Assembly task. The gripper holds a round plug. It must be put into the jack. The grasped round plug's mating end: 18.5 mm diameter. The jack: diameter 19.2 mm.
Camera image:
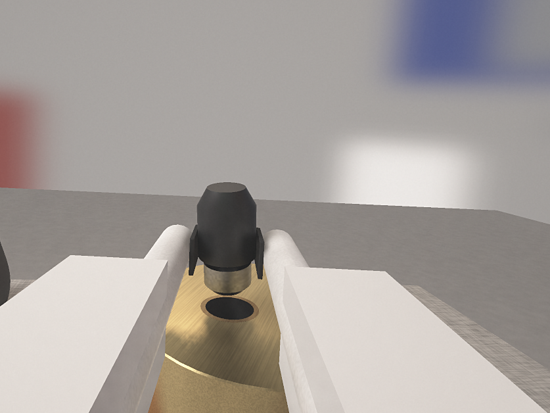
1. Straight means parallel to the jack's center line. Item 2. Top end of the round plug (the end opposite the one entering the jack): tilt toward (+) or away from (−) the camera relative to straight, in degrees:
7°

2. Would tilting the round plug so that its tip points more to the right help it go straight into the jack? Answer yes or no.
no

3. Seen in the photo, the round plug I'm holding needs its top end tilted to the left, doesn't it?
No

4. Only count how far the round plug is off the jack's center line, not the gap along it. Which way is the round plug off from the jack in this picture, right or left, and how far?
Left, 1.4 mm

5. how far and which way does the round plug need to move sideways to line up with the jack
1.4 mm right

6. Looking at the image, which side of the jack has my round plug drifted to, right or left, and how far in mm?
Left, 1.4 mm
